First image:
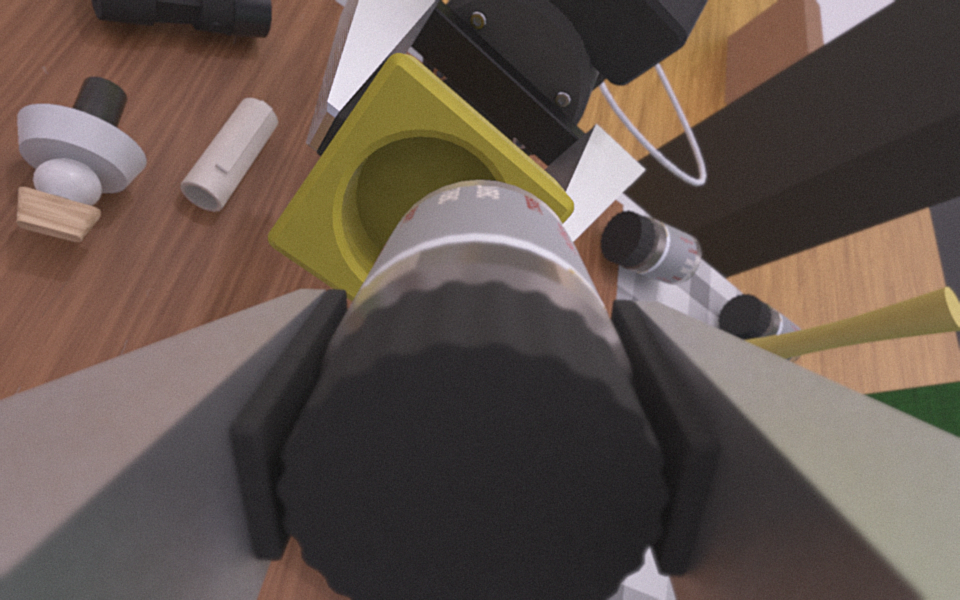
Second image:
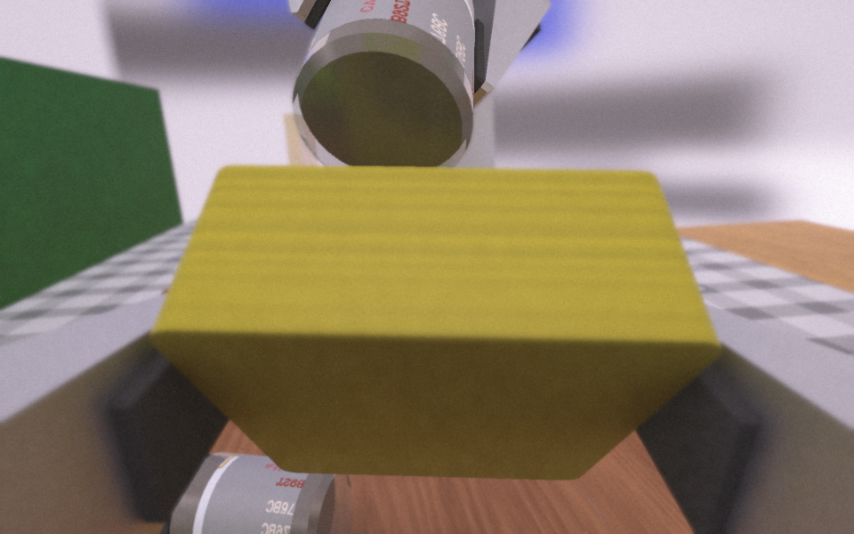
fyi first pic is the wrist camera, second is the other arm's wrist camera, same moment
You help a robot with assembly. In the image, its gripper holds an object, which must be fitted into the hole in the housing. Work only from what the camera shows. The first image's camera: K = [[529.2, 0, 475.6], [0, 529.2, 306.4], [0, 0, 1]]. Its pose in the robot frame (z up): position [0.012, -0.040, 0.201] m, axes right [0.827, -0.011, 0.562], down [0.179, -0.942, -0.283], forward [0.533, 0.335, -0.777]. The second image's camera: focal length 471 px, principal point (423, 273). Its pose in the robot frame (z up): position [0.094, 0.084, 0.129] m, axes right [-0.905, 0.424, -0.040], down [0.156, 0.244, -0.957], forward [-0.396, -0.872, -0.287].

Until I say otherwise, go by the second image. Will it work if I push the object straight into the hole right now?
No. Swing the object's tail end 3° to the left, pivoting on its leading end. Move the object 10.2 mm to the right and 5.7 mm further from the camera. Then slide it straight in.
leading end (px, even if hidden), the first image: (480, 272)
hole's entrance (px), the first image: (424, 224)
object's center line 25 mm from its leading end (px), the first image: (478, 337)
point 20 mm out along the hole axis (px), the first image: (418, 252)
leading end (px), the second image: (381, 130)
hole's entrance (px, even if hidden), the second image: (430, 279)
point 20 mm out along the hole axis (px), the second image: (432, 190)
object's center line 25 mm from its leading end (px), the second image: (395, 60)
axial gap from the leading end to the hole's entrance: 28.8 mm
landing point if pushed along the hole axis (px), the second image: (366, 252)
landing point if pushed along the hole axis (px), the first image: (475, 228)
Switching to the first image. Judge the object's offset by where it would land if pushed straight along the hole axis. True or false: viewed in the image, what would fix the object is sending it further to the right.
False
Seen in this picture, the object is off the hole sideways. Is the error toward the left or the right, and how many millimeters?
Toward the right, 11.7 mm
